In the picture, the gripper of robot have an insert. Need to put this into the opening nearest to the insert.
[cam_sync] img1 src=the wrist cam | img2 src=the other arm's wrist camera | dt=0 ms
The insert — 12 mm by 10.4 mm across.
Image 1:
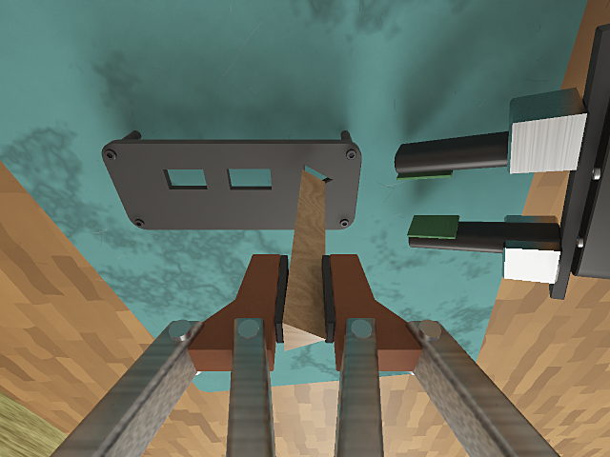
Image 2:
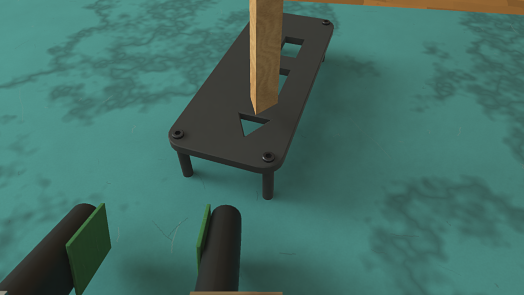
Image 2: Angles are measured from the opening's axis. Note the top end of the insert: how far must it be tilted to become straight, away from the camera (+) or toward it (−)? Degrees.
-3°
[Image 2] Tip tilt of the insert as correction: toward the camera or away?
As correction, the tip should be tilted 3° away from the camera.
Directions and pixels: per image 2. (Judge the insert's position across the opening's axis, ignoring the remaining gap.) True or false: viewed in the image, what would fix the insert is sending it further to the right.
False
